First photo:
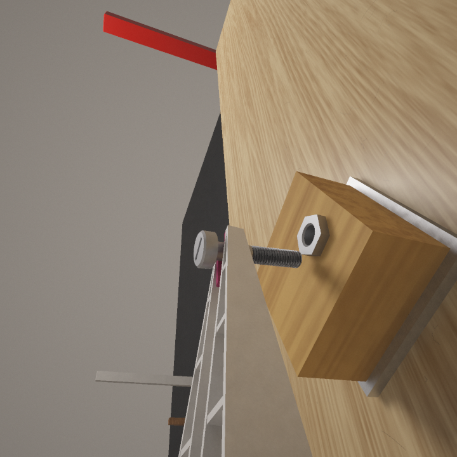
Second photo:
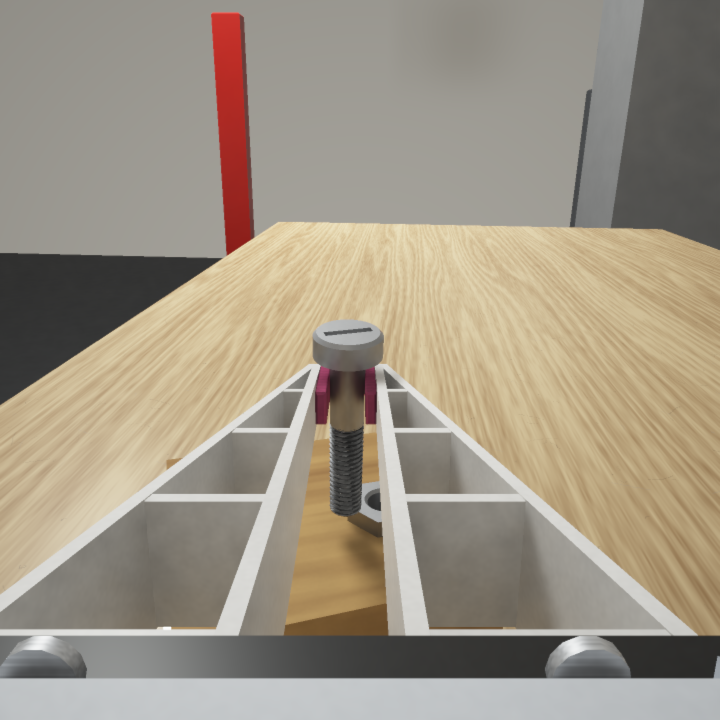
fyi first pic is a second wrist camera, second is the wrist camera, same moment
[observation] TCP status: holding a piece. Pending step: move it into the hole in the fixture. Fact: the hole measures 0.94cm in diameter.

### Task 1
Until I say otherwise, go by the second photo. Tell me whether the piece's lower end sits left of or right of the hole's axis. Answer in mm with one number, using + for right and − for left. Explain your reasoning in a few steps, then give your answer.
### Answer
Tip at (345, 507), hole at (385, 499)
Gap along the axis ≈ 1.8 mm
Pushed straight in, it lands at (345, 513)
Its miss has a component of 40.1 px left
Scale that way ≈ 3.98 px/mm
Offset = 40.1 / 3.98 = 10.1 mm
Answer: -10.1
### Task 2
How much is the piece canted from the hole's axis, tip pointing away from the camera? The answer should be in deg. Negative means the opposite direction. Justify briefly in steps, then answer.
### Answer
If it were straight, the piece would be seen about 57° from end-on
It's seen about 50° from end-on
Its back end leans 57 - 50 = 7° towards the camera, so its tip points away from the camera
Answer: 7
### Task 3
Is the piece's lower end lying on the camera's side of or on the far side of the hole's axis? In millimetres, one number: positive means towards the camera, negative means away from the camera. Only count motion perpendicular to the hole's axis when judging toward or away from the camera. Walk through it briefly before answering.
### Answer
The second photo: tip at (345, 507), hole at (385, 499)
The first photo: tip at (297, 259), hole at (308, 234)
Let g be the gap along the axis, d the offset away from the second photo's camera, and s the offset to the right in the second photo
s ≈ -10.1 mm
In the second photo it looks -2.2 mm out along the axis: 0.84 g + 0.54 d + 0.02 s = -2.2
In the first photo it looks 11.9 mm across the axis (down is positive): -0.63 d - 0.77 s = 11.9
Solving: g = 1.8 mm, d = -6.5 mm
Answer: 6.5
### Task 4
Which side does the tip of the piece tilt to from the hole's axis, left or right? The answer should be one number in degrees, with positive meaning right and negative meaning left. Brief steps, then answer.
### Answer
Tip at (345, 507)
30 mm back along its center line: (347, 400)
If it were straight, that would be at (345, 394)
The difference has a component of 1.9 px right
At about 4.42 px/mm, that's 1.9 / 4.42 = 0.4 mm
Its back end leans asin(0.4 / 30) = 1° that way, so its tip points left
Answer: -1
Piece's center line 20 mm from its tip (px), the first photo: (258, 255)
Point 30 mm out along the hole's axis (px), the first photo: (246, 221)
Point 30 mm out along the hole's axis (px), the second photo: (388, 391)
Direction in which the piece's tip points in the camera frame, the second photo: [-0.02, 0.90, 0.44]
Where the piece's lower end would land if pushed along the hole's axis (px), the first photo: (301, 260)
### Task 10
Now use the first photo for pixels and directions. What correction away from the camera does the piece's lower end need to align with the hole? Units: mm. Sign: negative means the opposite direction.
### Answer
-1.9
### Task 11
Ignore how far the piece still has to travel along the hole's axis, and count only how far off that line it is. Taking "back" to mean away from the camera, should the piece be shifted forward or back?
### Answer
forward
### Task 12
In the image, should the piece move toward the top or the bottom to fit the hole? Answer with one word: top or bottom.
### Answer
top
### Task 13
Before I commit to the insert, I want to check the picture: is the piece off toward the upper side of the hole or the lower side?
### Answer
It's off toward the lower side in the picture.
